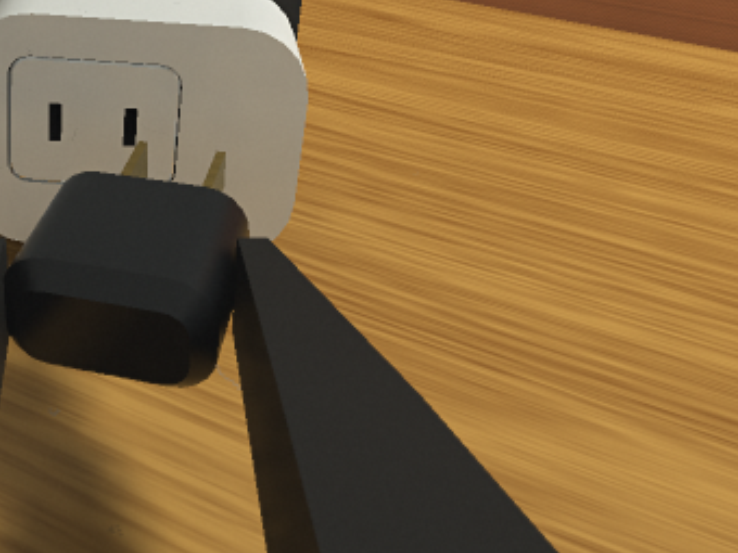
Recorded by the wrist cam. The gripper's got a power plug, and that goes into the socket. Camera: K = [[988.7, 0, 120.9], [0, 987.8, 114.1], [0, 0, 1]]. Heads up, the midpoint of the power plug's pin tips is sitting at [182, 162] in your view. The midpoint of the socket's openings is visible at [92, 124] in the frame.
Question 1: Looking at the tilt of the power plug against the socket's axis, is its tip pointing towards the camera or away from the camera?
towards
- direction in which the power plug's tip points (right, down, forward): [0.28, -0.45, 0.85]
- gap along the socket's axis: 8 mm
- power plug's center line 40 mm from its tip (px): [110, 317]
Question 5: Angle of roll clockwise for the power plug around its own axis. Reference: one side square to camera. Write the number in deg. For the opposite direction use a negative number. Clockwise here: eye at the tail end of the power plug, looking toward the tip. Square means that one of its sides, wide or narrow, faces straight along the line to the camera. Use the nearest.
-20
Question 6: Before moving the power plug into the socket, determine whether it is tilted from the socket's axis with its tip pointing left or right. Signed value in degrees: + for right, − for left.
12
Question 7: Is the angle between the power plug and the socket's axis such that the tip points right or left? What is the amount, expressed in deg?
right, 12 deg
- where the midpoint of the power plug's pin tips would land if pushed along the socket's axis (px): [182, 140]
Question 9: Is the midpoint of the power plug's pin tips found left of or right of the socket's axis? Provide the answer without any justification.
right
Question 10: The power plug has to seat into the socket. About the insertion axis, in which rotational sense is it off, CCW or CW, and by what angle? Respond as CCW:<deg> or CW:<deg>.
CCW:3
